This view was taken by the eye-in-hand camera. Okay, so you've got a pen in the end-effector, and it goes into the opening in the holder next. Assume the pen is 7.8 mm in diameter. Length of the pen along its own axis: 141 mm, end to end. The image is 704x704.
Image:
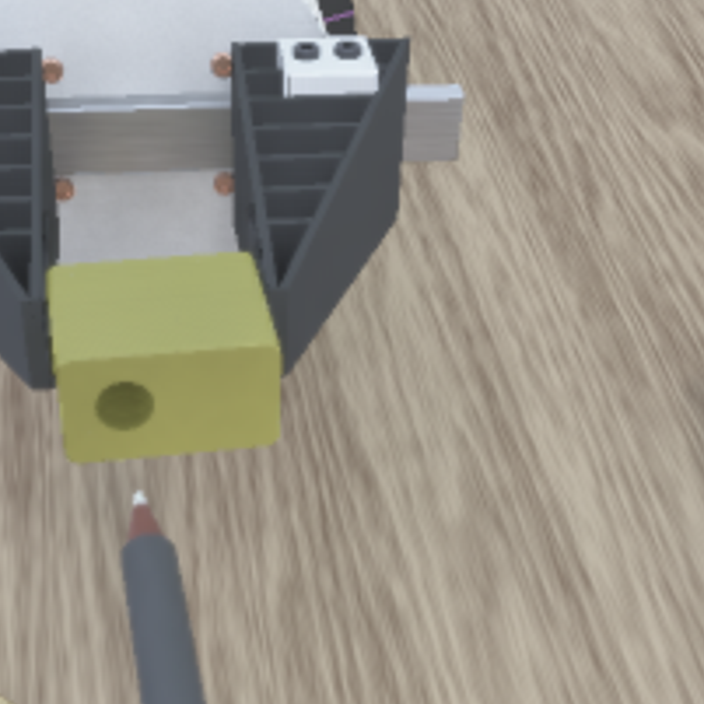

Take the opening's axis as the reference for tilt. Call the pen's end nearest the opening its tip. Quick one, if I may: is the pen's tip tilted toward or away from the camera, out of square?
Away
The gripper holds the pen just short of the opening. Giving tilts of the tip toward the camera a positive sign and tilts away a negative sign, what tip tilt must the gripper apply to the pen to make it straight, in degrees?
+3°
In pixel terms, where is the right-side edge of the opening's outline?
[154, 402]
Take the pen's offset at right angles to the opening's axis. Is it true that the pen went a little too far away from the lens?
Yes
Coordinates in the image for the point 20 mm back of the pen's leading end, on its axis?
[152, 578]
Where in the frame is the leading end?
[138, 493]
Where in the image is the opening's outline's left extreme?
[95, 410]
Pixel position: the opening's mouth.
[124, 406]
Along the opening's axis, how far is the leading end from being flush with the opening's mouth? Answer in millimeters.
19.8 mm
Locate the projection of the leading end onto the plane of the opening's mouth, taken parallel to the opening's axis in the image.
[126, 414]
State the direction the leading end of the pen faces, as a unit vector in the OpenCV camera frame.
[-0.18, -0.62, 0.76]
